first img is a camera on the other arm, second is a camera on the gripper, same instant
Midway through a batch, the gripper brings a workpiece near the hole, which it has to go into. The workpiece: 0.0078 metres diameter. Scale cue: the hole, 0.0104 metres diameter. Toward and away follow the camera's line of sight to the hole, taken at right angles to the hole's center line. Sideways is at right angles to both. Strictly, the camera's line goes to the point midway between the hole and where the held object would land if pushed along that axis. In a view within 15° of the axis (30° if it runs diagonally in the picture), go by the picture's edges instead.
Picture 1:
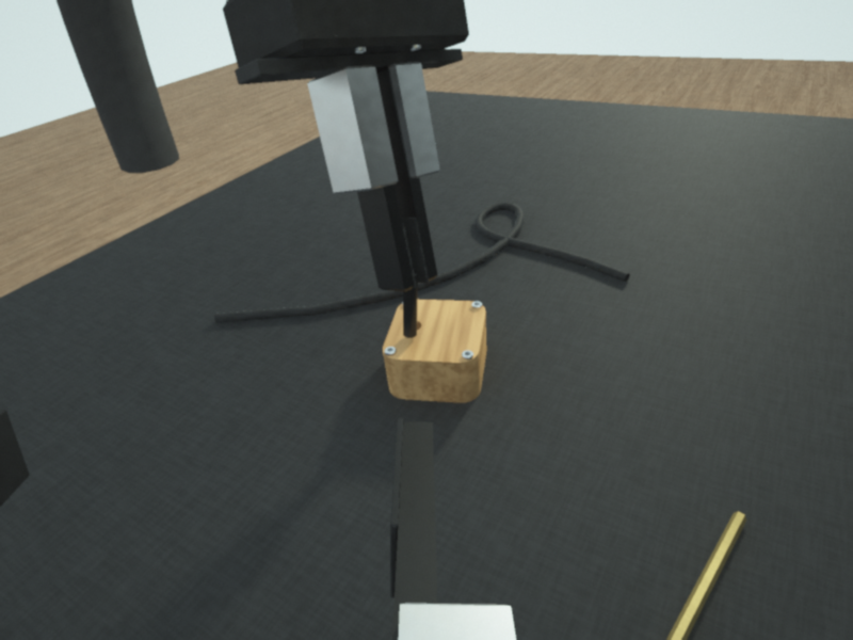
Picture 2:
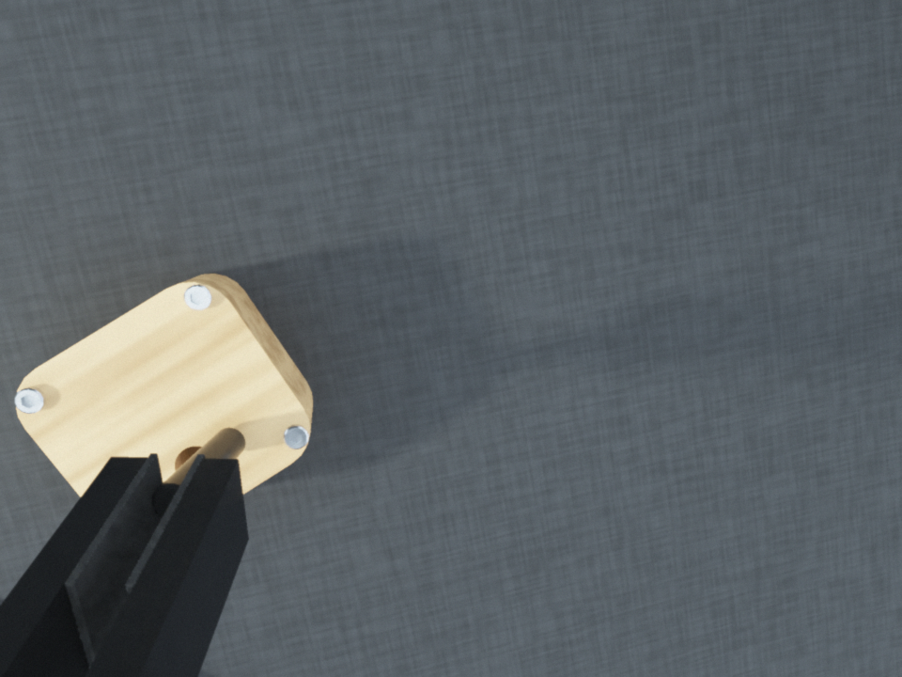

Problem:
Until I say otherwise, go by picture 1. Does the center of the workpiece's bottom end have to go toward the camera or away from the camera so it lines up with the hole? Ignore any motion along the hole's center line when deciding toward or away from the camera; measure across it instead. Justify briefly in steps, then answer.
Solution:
Picture 1: tip at [409, 335], hole at [412, 325]
Picture 2: tip at [230, 441], hole at [196, 465]
Let g be the gap along the axis, d the offset away from picture 1's camera, and s the offset to the right in picture 1
s ≈ -2.2 mm
In picture 1 it looks -5.0 mm out along the axis: 0.8 g + 0.59 d = -5.0
In picture 2 it looks -8.5 mm out along the axis: 0.37 g + 0.9 d - 0.21 s = -8.5
Solving: g = 1.6 mm, d = -10.6 mm
Answer: Away

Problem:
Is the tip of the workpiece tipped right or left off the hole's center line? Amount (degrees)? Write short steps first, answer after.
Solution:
Tip at [409, 335]
20 mm back along its center line: [410, 303]
If it were straight, that would be at [406, 305]
The difference has a component of 4.5 px right
At about 1.86 px/mm, that's 4.5 / 1.86 = 2.4 mm
Its tail end leans asin(2.4 / 20) = 7° that way, so its tip points left
Answer: 7° left

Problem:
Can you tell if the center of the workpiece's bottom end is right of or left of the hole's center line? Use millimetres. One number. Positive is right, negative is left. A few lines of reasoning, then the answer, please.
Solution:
Tip at [409, 335], hole at [412, 325]
Gap along the axis ≈ 1.6 mm
Pushed straight in, it lands at [410, 337]
Its miss has a component of 3.8 px left
Scale that way ≈ 1.77 px/mm
Offset = 3.8 / 1.77 = 2.1 mm
Answer: -2.1

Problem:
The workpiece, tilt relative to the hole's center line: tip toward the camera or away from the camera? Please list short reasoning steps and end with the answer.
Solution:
If it were straight, the workpiece would be seen about 53° from end-on
It's seen about 59° from end-on
Its tail end leans 59 - 53 = 6° away from the camera, so its tip points toward the camera
Answer: Toward

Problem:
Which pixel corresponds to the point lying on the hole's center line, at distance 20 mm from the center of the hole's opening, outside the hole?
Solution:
[408, 296]

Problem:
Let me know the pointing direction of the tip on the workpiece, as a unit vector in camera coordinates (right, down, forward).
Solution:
[-0.02, 0.87, 0.49]

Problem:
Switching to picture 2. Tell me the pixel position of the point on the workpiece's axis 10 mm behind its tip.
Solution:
[217, 454]

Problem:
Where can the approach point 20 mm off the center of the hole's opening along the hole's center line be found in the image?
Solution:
[179, 496]

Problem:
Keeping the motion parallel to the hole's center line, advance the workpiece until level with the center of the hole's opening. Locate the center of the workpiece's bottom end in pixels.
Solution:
[231, 439]
